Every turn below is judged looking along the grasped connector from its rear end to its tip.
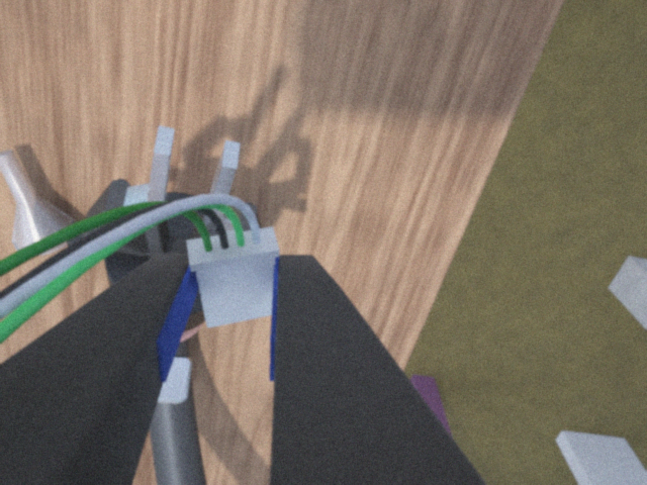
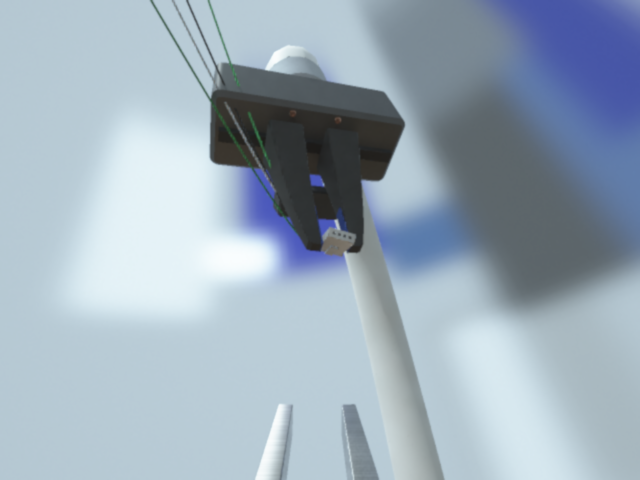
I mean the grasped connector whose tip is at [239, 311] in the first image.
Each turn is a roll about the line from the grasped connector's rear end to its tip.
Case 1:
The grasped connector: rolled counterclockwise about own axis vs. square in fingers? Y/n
yes
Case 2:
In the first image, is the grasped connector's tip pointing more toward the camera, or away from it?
away
